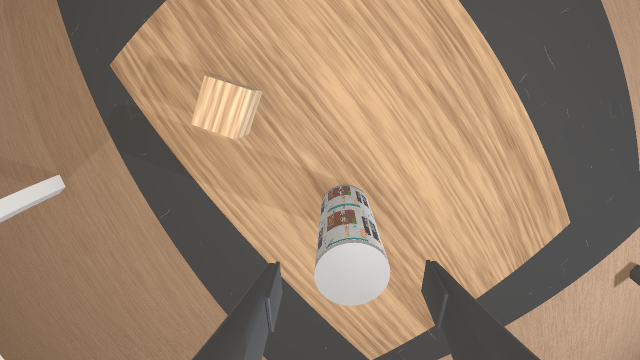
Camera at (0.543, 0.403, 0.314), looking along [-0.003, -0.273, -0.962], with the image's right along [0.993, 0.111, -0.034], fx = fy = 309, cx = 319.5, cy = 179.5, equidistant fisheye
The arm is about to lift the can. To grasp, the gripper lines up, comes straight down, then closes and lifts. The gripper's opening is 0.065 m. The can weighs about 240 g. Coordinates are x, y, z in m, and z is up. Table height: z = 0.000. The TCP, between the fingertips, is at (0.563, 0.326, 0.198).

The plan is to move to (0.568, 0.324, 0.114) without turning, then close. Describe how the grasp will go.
The fingers miss it, and close on air.

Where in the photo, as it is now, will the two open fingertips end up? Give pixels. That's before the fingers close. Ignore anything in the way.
(306, 213) and (398, 212)

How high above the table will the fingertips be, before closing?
0.114 m

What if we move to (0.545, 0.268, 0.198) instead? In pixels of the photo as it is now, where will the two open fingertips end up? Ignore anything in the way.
(246, 355) and (364, 359)

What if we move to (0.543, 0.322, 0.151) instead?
(261, 234) and (370, 235)
